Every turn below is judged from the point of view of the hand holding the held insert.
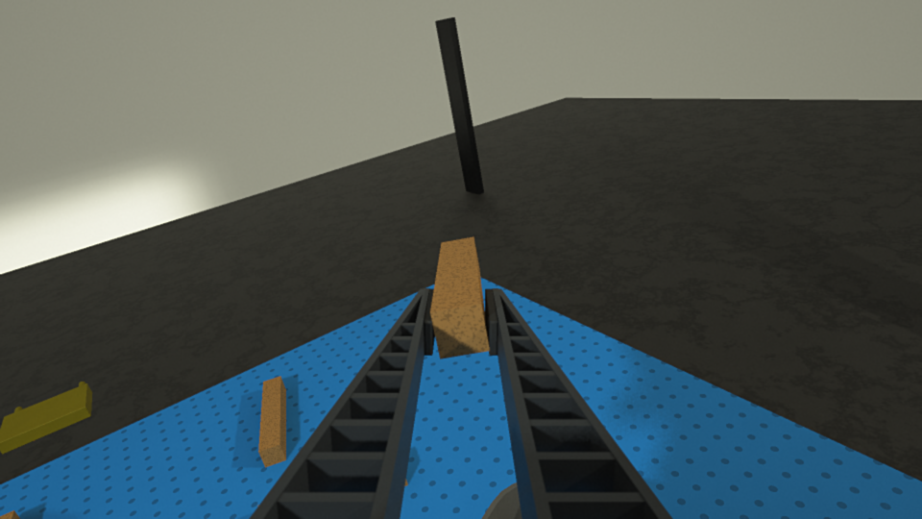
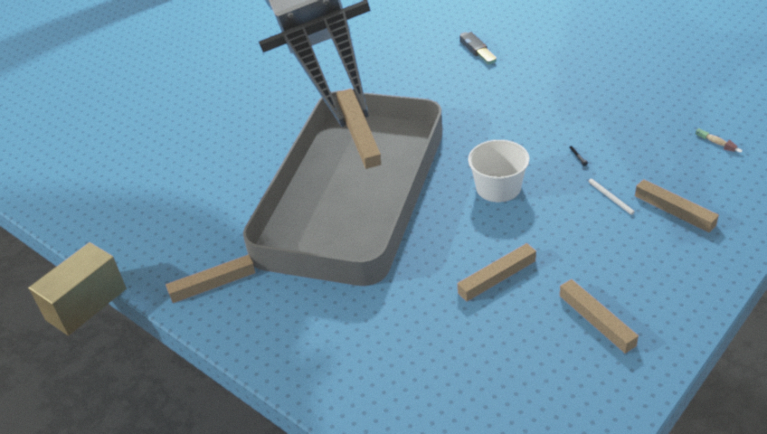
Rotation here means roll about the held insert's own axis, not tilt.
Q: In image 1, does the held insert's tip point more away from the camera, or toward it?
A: Away
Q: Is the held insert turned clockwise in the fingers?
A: No
